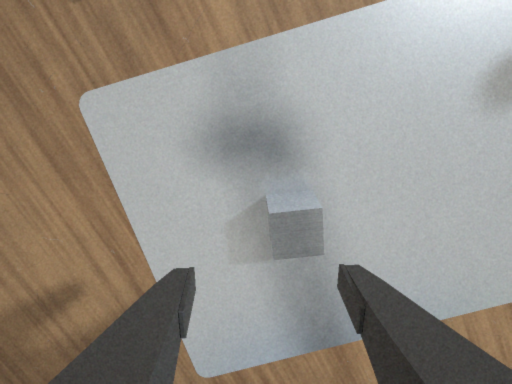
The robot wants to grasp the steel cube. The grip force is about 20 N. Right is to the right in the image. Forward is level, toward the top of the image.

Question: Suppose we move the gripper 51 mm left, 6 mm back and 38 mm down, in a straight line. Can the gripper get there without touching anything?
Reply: Yes.
